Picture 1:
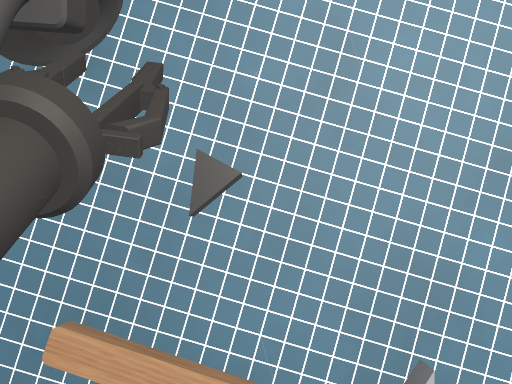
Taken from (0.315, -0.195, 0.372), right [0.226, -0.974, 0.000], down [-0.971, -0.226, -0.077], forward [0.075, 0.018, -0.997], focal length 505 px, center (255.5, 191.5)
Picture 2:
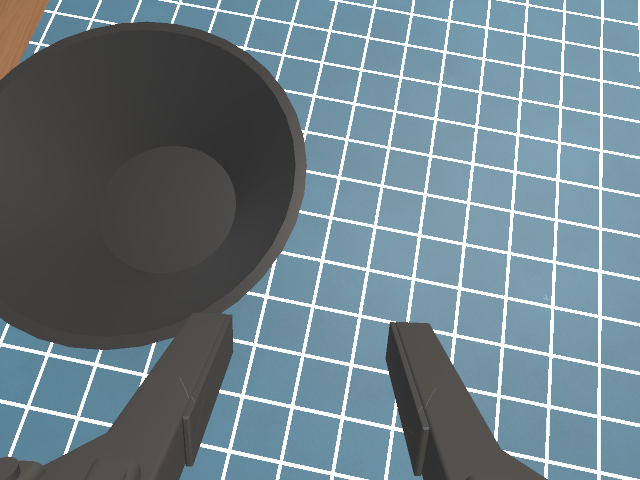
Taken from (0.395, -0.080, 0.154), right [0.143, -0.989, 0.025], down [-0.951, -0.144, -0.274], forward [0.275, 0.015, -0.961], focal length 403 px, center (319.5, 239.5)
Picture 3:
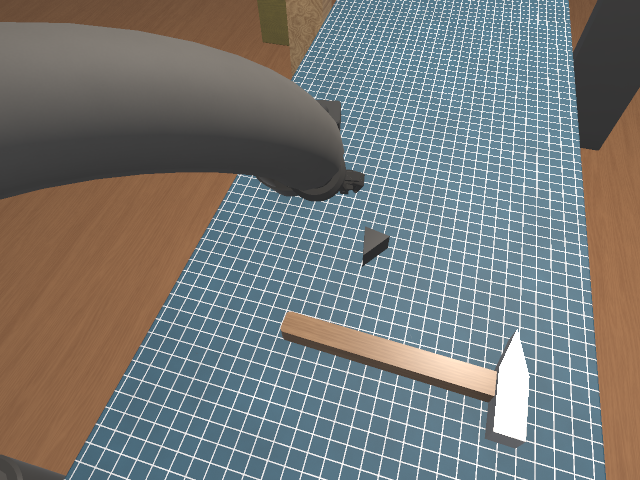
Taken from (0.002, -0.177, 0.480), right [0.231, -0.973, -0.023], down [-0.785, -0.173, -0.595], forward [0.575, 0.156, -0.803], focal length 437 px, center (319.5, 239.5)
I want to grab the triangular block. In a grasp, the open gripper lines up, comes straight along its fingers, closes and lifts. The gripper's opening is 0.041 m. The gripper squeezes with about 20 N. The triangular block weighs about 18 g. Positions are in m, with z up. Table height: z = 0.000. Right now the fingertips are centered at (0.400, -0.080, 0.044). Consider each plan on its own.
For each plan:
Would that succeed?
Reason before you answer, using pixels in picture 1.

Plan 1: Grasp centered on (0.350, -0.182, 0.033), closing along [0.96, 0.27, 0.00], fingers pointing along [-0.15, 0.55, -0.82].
Open fingertips: (248, 146) and (251, 206)
Their height above the table: 0.033 m
Way in: clear.
Between the pads: nothing. They close 0.008 m short of it.
Answer: No

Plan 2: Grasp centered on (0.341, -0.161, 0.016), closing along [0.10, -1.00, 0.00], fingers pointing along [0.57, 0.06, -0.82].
Open fingertips: (188, 179) and (246, 187)
Their height above the table: 0.016 m
Way in: clear.
The fingers overlap it by 0.017 m from their tips.
Width at the pads: 0.028 m
Once gripped, the pads press on it about 20° from head-on.
Weight: about 18 g
Center of mass: (210, 180)
The pads can hold that.
Answer: Yes
